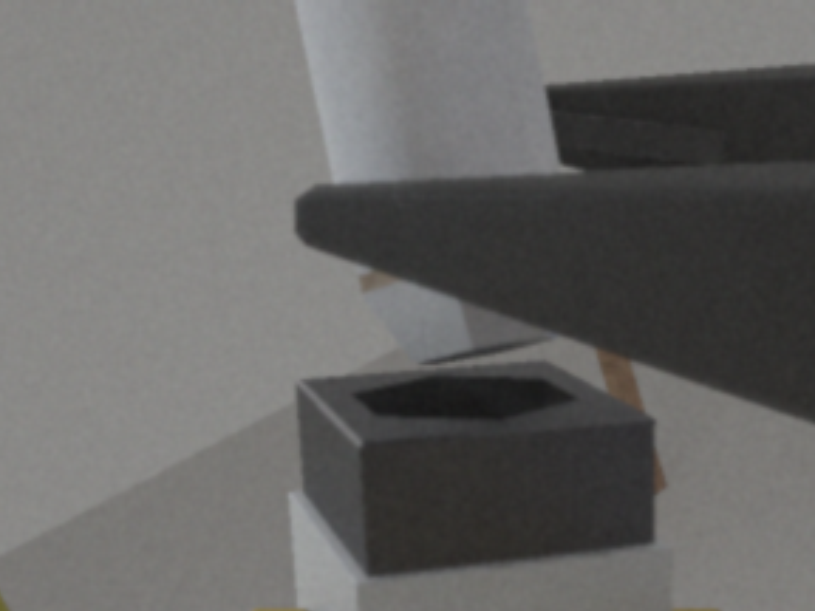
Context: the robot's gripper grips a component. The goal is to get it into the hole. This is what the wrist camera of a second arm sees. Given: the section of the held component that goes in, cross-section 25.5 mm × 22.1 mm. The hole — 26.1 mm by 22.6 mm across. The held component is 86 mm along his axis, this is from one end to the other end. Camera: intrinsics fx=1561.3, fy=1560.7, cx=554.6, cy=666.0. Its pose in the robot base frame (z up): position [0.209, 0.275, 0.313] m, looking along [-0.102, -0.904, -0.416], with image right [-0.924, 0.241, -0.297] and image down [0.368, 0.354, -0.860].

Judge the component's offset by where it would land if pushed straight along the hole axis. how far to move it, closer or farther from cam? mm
closer, 4.2 mm
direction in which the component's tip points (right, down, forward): [0.20, 0.97, 0.14]
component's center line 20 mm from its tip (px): x=450, y=168
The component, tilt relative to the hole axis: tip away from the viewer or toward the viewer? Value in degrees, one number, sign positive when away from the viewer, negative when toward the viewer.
-14
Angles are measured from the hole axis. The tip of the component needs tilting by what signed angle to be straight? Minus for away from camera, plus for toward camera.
-14°
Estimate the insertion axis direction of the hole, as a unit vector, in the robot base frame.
[0.29, 0.00, -0.96]
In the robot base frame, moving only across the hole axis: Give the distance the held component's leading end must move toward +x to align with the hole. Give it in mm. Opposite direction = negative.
3.3
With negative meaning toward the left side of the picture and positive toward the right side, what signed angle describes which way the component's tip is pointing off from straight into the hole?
+10°
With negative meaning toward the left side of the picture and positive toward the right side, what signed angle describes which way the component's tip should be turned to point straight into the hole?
-10°
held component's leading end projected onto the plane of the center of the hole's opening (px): x=488, y=388
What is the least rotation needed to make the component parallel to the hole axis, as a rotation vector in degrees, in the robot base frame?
[-15, -7, -4]
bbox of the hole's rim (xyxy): [353, 375, 576, 420]
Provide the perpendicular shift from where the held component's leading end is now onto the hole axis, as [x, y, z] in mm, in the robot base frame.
[3.3, 3.6, 1.0]
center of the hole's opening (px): x=464, y=396
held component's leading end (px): x=487, y=351
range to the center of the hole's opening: 17.4 cm
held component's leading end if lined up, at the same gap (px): x=462, y=358
